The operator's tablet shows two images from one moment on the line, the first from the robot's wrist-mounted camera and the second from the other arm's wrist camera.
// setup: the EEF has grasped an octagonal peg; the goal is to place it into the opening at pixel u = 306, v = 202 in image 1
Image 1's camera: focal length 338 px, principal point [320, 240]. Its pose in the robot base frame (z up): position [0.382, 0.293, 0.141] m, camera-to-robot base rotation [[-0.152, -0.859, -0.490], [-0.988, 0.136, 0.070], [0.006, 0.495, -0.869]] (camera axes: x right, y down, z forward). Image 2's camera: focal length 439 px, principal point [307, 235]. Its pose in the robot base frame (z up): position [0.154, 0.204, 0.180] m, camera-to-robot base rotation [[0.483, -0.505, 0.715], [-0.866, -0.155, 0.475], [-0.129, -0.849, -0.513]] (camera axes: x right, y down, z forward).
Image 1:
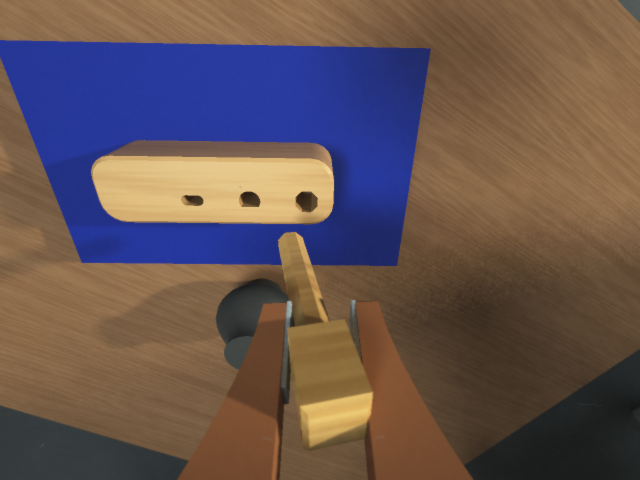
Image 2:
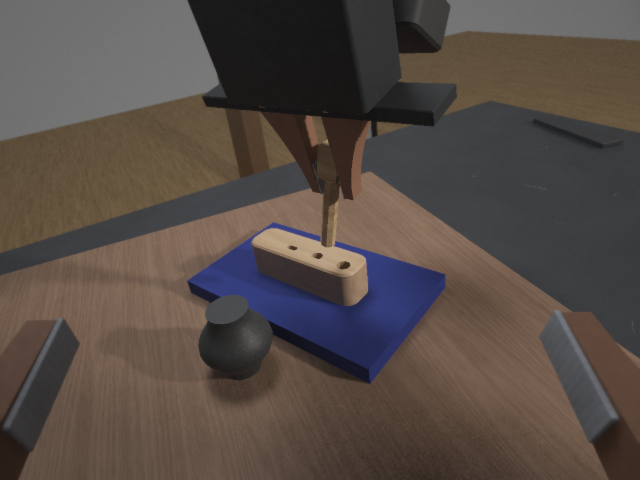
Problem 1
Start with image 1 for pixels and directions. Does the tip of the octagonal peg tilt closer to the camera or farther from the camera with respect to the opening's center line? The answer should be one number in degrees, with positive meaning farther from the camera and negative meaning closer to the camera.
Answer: +2

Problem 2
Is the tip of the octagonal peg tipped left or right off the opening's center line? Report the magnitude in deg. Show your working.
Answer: Tip at [290, 243]
50 mm back along its center line: [324, 375]
If it were straight, that would be at [271, 381]
The difference has a component of 52.1 px right
At about 5.46 px/mm, that's 52.1 / 5.46 = 9.5 mm
Its back end leans asin(9.5 / 50) = 11° that way, so its tip points left
Final answer: left, 11°

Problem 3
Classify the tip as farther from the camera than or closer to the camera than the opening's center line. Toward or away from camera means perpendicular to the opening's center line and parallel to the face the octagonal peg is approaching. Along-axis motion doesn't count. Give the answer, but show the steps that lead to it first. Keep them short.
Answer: Image 1: tip at [290, 243], opening at [306, 202]
Image 2: tip at [327, 243], opening at [343, 265]
Let g be the gap along the axis, d the offset away from image 1's camera, and s the offset to the right in image 1
s ≈ -3.7 mm
In image 1 it looks 13.0 mm out along the axis: 0.4 g + 0.92 d + 0.04 s = 13.0
In image 2 it looks 13.1 mm out along the axis: 0.82 g - 0.41 d - 0.41 s = 13.1
Solving: g = 17.5 mm, d = 6.7 mm
Final answer: farther

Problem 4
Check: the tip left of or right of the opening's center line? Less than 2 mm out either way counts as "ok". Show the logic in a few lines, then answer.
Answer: Tip at [290, 243], opening at [306, 202]
Gap along the axis ≈ 17.6 mm
Pushed straight in, it lands at [294, 218]
Its miss has a component of 10.6 px left
Scale that way ≈ 2.85 px/mm
Offset = 10.6 / 2.85 = 3.7 mm
Final answer: left
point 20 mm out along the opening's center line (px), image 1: [304, 228]
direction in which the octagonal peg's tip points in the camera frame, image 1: [-0.20, -0.48, 0.86]
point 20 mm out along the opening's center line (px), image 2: [340, 235]
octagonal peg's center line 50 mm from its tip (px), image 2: [333, 162]
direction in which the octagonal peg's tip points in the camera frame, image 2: [-0.03, 0.79, 0.61]
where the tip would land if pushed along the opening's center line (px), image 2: [330, 268]

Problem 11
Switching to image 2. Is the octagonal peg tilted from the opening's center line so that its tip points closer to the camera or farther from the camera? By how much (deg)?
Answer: farther, 7°

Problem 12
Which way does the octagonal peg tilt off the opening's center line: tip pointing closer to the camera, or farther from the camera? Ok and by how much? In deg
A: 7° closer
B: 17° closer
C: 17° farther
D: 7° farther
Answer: D

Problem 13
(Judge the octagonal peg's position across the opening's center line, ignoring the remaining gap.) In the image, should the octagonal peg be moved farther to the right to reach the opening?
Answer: Yes
